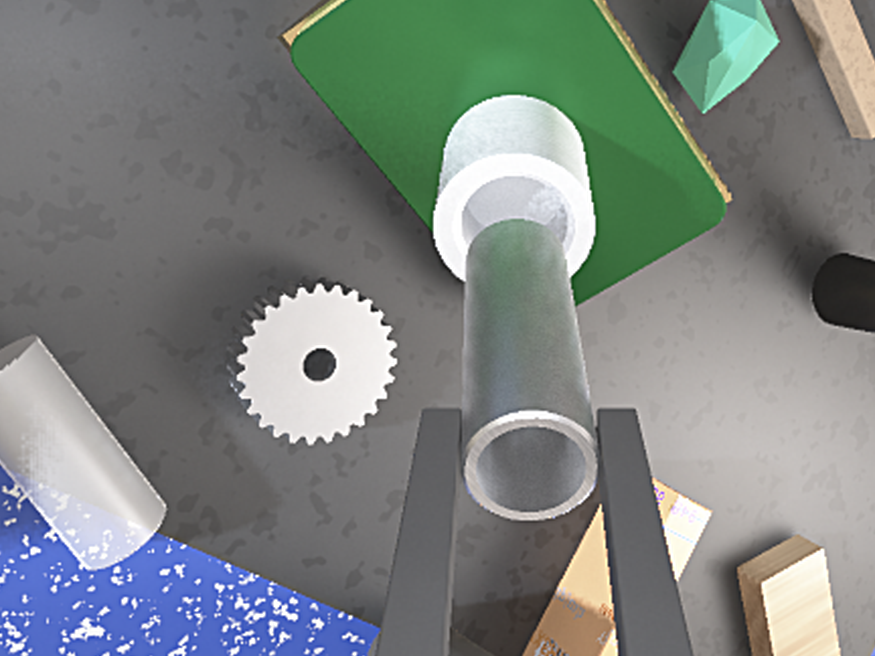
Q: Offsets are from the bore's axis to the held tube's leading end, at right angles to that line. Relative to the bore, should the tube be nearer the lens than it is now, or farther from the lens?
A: Farther
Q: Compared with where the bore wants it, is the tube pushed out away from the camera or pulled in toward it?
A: Pulled in
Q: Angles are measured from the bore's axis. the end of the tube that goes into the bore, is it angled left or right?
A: left
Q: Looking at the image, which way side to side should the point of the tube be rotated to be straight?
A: Right
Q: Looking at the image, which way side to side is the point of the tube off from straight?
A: Left
